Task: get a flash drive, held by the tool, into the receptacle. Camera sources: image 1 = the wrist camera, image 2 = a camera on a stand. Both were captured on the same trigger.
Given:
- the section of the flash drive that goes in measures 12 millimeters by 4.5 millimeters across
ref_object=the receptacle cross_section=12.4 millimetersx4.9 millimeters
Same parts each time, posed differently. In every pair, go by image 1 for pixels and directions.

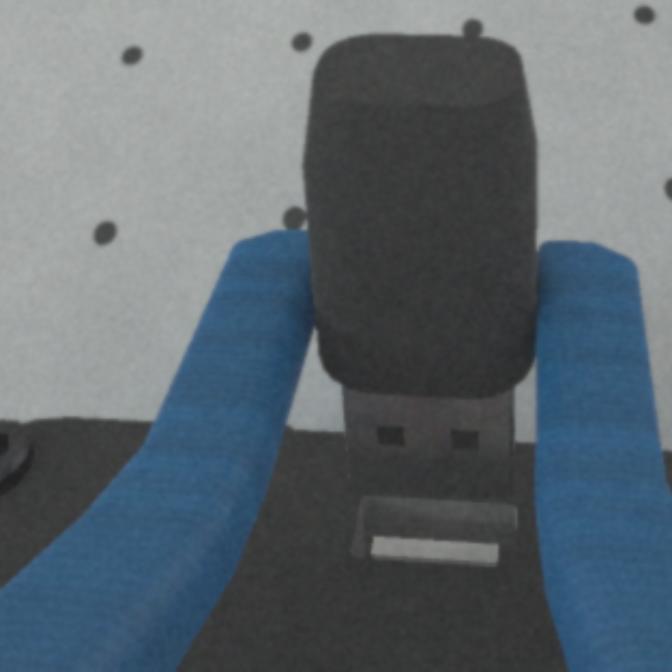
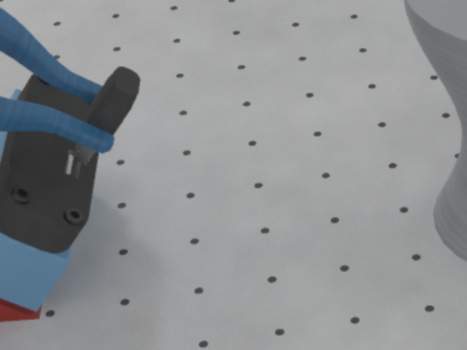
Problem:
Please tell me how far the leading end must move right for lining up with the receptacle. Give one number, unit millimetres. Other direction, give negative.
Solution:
0.0

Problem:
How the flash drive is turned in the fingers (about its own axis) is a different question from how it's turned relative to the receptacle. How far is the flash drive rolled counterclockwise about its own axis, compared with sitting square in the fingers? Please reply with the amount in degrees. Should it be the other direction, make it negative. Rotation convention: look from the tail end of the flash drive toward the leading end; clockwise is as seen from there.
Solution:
0

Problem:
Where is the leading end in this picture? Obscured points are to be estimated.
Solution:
(433, 468)

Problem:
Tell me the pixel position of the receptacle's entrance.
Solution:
(435, 530)

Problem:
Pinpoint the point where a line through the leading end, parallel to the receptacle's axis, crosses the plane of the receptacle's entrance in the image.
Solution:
(435, 530)

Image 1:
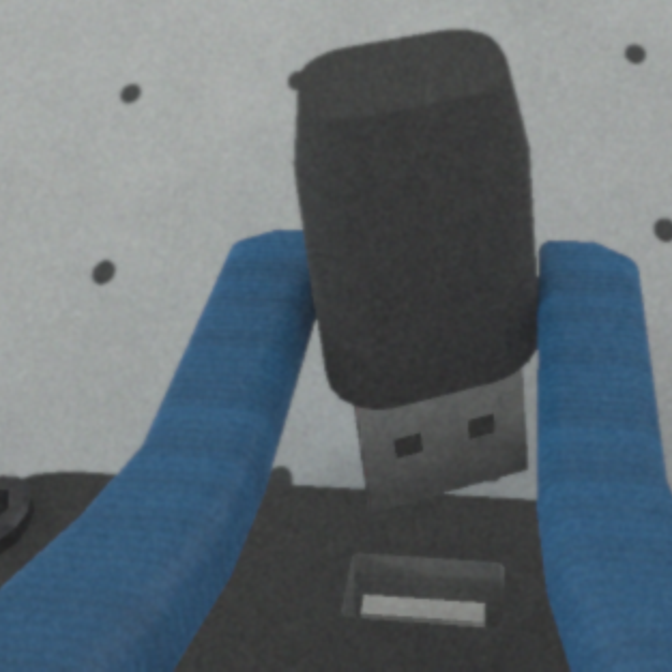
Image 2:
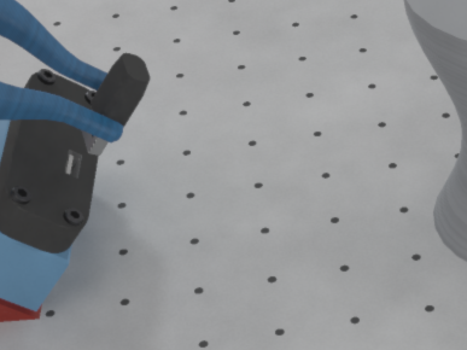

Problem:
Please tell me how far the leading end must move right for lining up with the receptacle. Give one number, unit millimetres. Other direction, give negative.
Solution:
-1.9

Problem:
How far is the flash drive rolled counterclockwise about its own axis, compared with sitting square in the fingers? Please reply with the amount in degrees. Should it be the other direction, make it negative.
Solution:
18

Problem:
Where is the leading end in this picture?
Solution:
(444, 466)

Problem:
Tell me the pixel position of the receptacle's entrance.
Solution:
(424, 589)

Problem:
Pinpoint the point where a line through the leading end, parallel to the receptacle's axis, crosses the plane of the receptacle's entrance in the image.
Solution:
(448, 586)

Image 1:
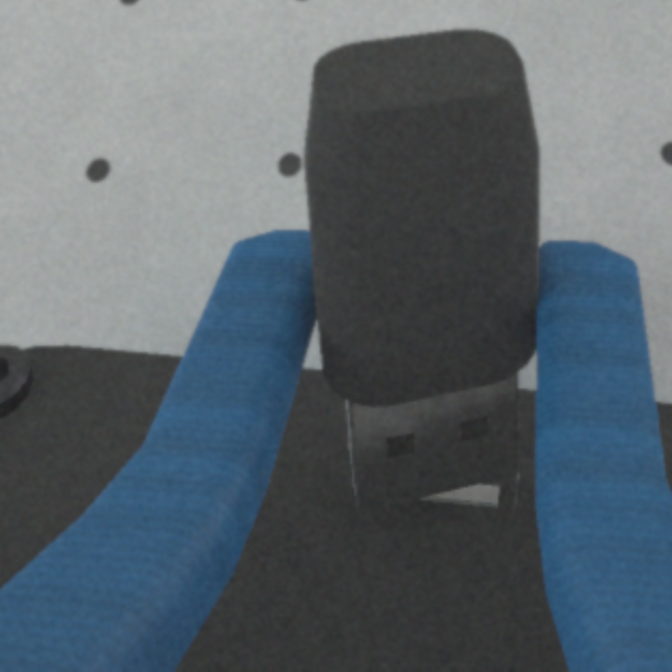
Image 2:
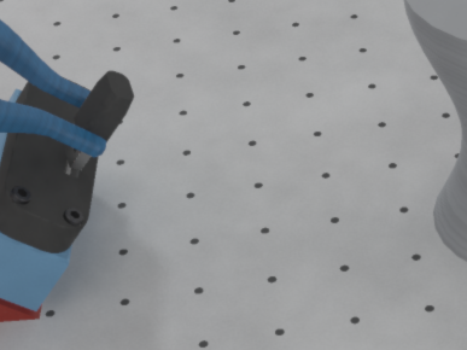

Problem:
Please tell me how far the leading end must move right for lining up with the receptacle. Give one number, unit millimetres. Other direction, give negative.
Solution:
0.3

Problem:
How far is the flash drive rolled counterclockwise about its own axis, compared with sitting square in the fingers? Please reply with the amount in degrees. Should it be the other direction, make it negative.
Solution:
18

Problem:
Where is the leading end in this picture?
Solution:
(433, 468)

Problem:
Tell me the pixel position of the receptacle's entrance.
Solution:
(437, 469)

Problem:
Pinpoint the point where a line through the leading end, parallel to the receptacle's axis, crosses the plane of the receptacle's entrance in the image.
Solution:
(432, 489)
